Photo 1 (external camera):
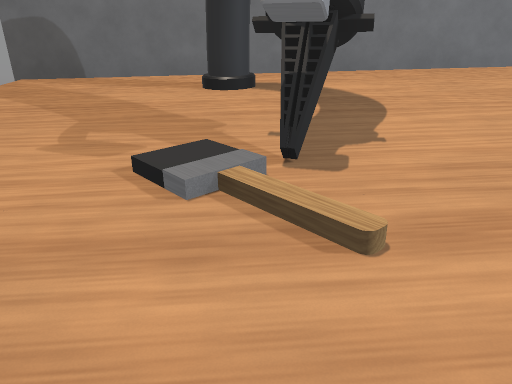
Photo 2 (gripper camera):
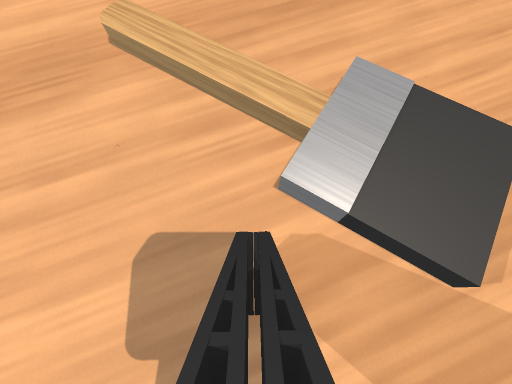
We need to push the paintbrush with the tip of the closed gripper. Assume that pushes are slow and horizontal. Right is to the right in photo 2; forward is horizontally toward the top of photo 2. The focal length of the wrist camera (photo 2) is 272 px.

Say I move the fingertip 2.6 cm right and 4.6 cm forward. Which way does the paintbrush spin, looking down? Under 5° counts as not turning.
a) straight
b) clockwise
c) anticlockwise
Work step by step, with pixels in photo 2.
The push goes from (253, 253) to (319, 134).
In photo 2, it goes mostly up.
The center of mass is at (327, 125).
The push's line passes through the center of mass.
Pushing up, through the center of mass, slides it with almost no turn.
Answer: a
